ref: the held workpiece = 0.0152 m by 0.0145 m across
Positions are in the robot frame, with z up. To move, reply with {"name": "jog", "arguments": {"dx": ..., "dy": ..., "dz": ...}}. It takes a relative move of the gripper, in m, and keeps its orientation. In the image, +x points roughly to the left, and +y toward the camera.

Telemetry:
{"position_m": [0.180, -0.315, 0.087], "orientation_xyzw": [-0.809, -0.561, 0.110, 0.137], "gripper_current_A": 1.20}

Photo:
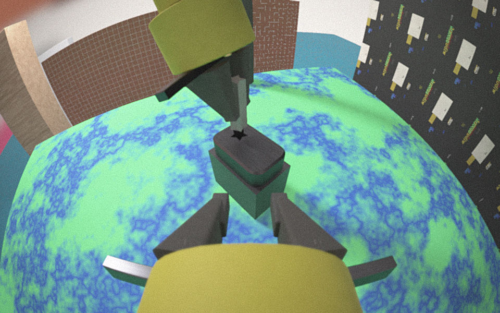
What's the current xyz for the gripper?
[0.180, -0.315, 0.087]
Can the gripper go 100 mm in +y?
{"name": "jog", "arguments": {"dx": 0.000, "dy": 0.100, "dz": 0.000}}
